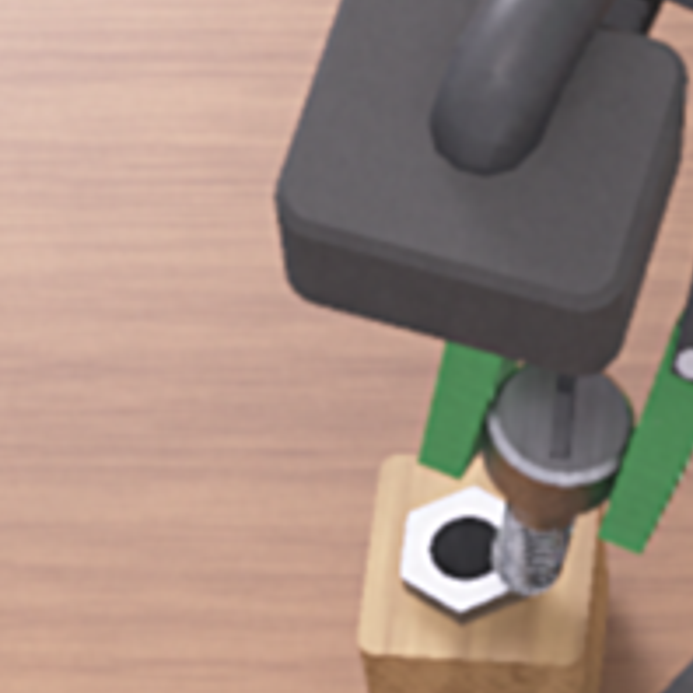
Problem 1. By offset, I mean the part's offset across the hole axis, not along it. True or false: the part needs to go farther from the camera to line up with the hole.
True
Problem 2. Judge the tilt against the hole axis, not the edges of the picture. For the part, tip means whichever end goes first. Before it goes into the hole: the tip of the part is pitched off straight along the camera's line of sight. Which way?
Away from the lens
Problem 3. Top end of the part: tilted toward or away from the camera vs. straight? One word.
toward
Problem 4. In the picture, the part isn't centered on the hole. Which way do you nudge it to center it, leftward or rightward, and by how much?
Leftward, 9.5 mm
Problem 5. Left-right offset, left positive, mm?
-9.5 mm
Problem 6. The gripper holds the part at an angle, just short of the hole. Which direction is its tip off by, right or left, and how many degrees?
Left, 9.8 degrees
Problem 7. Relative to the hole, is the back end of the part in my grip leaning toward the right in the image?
Yes
